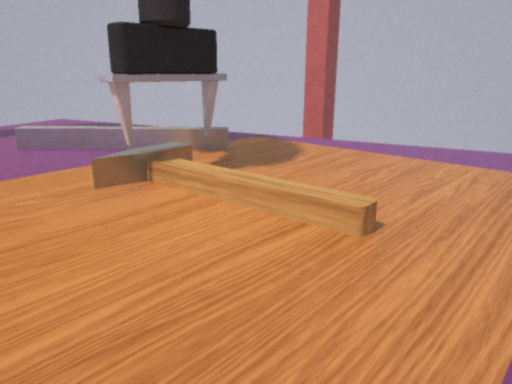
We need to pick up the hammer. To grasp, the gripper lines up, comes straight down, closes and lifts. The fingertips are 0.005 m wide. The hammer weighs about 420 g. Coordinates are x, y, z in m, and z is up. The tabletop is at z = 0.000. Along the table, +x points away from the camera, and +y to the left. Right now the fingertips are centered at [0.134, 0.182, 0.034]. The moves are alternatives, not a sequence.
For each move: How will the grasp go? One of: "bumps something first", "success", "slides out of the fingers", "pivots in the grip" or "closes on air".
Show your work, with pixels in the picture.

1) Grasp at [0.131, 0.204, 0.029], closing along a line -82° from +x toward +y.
Open fingertips: [100, 146] and [189, 145]
Their height above the table: 0.029 m
Way in: clear.
Between the pads: nothing. They close 0.004 m short of it.
Answer: closes on air

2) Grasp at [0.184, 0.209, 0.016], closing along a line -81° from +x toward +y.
Open fingertips: [116, 150] and [193, 149]
Their height above the table: 0.016 m
Way in: clear.
Between the pads: nothing. They close 0.006 m to the side of it.
Answer: closes on air
